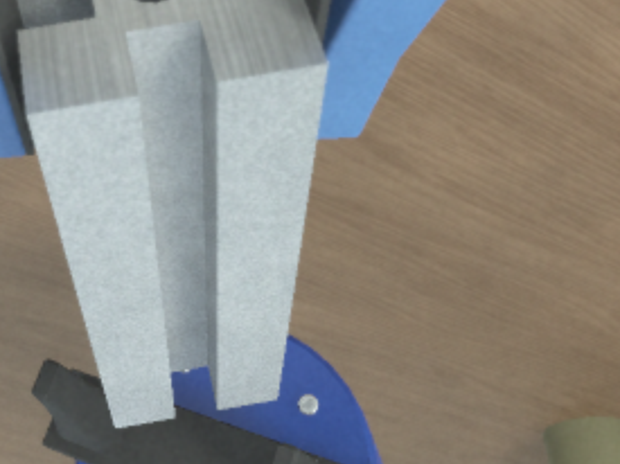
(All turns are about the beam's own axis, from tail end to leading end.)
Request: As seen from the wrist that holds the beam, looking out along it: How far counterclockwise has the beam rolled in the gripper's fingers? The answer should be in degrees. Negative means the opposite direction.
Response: 7

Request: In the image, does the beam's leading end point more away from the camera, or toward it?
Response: Away
